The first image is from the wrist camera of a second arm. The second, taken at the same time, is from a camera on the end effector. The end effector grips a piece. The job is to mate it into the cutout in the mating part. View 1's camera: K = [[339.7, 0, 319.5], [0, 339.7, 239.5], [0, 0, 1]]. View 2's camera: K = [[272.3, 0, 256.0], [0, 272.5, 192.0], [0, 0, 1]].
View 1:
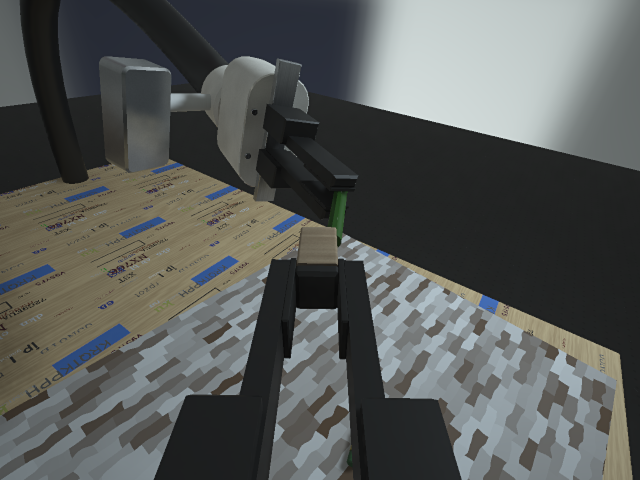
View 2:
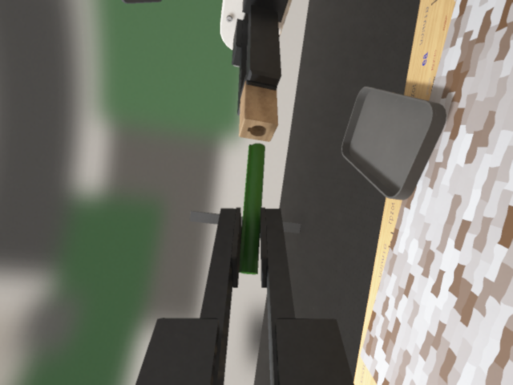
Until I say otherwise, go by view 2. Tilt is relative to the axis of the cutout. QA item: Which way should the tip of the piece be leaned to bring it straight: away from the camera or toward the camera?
The tip should be leaned 5° away from the camera.

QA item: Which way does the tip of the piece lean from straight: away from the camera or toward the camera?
The tip leans 5° toward the camera.

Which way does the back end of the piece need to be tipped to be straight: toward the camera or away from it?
The back end needs to be tipped toward the camera.

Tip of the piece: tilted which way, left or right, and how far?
4° to the right

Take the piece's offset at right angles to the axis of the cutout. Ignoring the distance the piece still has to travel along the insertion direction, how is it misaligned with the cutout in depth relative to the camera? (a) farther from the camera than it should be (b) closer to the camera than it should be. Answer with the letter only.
a
